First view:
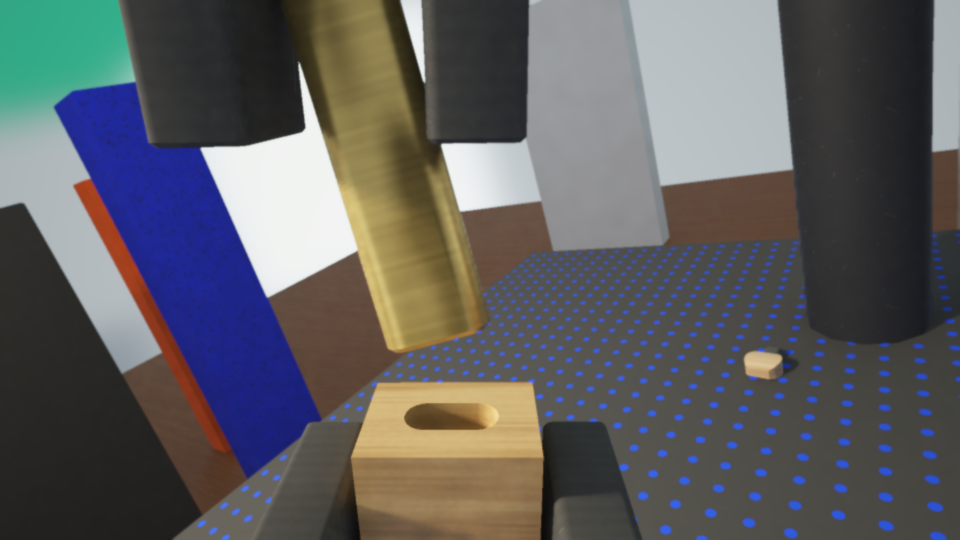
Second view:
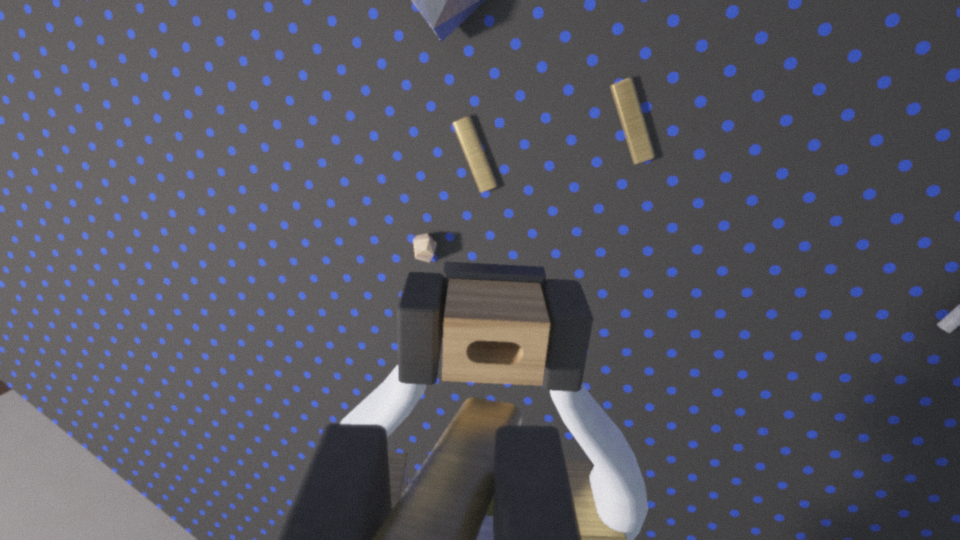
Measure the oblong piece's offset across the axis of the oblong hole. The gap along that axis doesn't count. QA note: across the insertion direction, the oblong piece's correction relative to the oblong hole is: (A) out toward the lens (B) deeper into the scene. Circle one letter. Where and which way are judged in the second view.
A
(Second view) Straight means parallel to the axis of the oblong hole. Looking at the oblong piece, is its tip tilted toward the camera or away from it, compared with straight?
away
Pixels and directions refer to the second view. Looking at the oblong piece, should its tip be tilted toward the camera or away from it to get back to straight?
toward
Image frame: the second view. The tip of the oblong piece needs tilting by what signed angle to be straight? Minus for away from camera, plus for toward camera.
+13.7°
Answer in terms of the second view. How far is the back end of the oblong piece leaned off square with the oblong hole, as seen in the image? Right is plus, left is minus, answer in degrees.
-13.8°
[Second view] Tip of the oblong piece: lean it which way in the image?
Left
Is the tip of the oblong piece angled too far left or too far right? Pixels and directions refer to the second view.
Too far right
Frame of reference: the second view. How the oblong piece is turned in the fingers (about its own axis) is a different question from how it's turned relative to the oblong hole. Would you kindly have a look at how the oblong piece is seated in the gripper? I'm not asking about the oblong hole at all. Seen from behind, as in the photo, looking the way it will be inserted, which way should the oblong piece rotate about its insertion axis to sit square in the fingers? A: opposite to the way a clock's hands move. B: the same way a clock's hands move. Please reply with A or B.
A
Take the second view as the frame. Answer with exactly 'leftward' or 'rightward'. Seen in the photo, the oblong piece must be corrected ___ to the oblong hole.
rightward
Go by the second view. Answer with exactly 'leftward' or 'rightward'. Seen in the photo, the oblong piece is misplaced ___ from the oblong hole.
leftward
